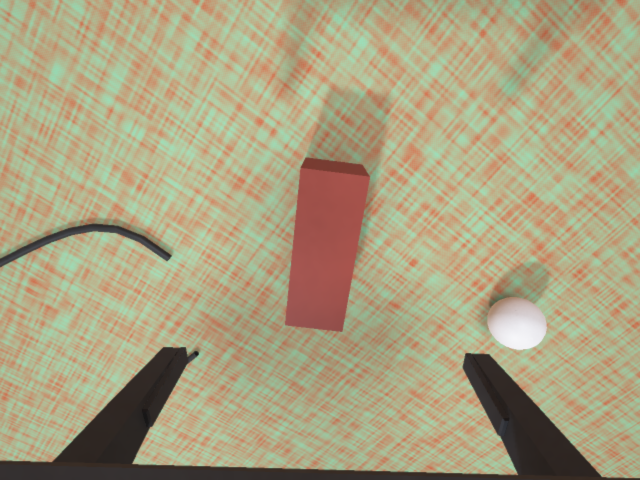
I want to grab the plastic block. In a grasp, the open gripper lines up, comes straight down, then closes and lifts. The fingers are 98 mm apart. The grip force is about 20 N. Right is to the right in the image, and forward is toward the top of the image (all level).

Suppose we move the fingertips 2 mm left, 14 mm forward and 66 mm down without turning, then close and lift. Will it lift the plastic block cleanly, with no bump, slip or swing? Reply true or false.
true

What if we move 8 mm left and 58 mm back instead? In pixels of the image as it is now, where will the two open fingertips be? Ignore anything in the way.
[190, 463] and [422, 469]

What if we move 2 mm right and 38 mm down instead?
[223, 297] and [434, 301]

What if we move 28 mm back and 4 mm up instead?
[195, 419] and [454, 425]

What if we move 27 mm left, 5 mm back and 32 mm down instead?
[159, 312] and [374, 316]

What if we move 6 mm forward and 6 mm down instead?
[191, 329] and [459, 335]

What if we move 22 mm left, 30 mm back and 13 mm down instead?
[160, 387] and [387, 392]

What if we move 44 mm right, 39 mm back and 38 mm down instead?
[315, 364] and [510, 369]

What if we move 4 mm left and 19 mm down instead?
[196, 322] and [436, 327]
